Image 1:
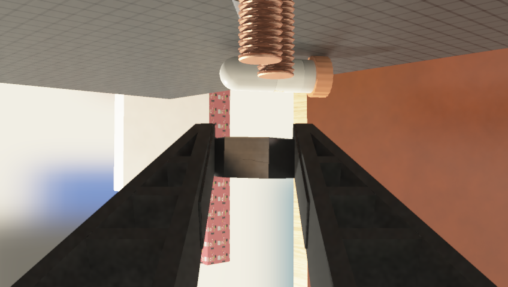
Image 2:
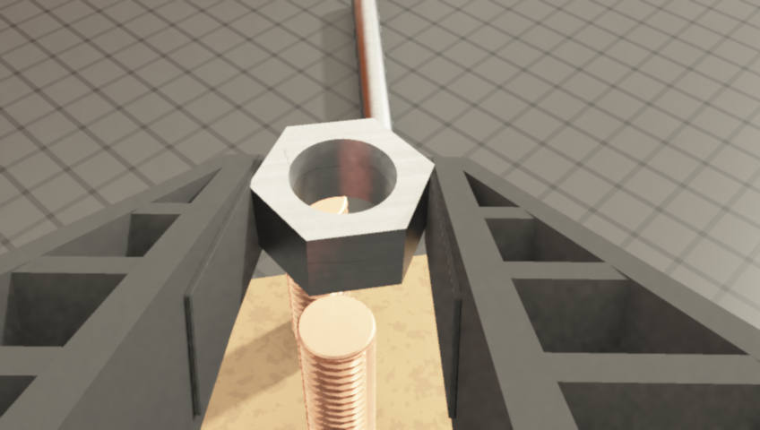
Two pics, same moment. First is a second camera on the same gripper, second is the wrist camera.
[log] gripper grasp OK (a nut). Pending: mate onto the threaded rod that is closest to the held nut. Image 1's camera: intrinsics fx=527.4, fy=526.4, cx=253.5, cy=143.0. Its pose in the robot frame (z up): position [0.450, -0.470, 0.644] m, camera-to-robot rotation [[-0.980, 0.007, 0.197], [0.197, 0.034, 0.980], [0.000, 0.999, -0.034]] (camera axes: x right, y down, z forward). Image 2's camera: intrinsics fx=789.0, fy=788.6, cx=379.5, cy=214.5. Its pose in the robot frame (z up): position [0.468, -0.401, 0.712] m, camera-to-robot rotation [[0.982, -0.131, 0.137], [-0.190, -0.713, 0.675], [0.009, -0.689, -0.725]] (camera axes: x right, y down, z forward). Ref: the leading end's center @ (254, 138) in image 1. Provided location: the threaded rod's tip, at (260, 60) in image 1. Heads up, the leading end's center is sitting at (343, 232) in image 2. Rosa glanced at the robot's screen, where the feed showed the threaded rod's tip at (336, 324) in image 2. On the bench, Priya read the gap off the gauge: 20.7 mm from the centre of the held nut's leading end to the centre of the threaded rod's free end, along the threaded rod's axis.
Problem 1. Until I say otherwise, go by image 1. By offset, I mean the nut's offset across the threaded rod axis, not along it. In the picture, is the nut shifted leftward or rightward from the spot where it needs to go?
It's shifted leftward.

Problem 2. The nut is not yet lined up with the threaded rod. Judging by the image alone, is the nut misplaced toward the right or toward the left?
Toward the left

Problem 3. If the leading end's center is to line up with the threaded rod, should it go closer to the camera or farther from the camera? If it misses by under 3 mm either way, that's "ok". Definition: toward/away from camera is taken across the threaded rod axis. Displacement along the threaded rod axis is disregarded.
ok
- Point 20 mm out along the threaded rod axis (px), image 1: (260, 135)
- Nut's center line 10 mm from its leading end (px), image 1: (253, 176)
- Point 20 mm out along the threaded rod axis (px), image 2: (331, 233)
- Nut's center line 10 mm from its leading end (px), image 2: (342, 175)
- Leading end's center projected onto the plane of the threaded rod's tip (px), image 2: (346, 328)
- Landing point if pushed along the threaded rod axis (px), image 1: (254, 60)
